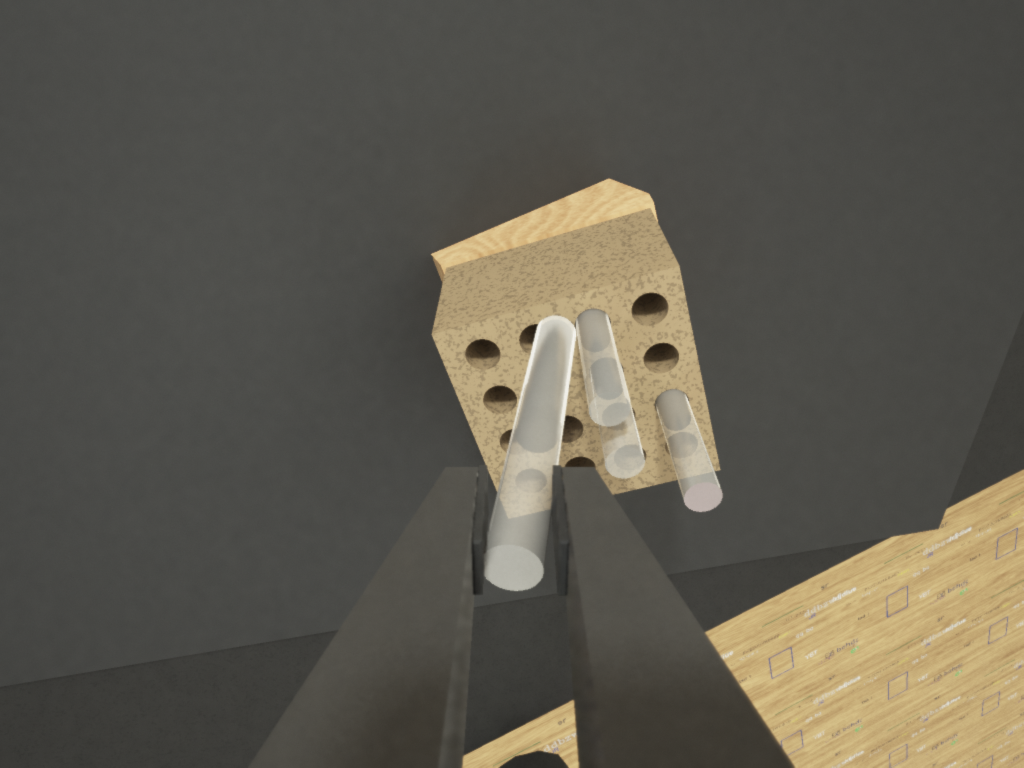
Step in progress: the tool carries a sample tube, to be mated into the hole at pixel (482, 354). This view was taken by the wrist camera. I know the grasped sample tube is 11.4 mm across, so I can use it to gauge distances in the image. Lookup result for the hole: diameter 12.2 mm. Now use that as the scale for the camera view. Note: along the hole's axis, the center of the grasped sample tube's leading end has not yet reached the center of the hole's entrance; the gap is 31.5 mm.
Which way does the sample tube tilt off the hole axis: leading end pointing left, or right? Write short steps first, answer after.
Leading end at [556, 331]
50 mm back along its center line: [537, 432]
If it were straight, that would be at [566, 434]
The difference has a component of 29.3 px left
At about 4.4 px/mm, that's 29.3 / 4.4 = 6.7 mm
Its rear end leans asin(6.7 / 50) = 8° that way, so its leading end points right
Answer: right

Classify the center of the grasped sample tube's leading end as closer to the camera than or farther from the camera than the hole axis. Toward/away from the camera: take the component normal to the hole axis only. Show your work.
Leading end at [556, 331], hole at [482, 354]
Gap along the axis ≈ 31.5 mm
Pushed straight in, it lands at [551, 286]
Its miss has a component of 68.0 px closer to the camera
Scale that way ≈ 2.69 px/mm
Offset = 68.0 / 2.69 = 25.3 mm
Answer: closer

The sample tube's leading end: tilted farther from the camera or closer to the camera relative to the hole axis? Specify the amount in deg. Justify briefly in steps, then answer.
Leading end at [556, 331]
50 mm back along its center line: [537, 432]
If it were straight, that would be at [566, 434]
The difference has a component of 0.6 px closer to the camera
At about 3.59 px/mm, that's 0.6 / 3.59 = 0.2 mm
Its rear end leans asin(0.2 / 50) = 0° that way
Answer: 0 degrees

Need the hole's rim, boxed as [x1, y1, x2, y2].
[465, 339, 500, 369]

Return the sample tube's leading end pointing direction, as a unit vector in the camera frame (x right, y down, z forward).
[0.14, -0.52, 0.84]

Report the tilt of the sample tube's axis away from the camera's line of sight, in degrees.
28 degrees

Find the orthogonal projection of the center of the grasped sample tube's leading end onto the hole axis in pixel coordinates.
[478, 405]
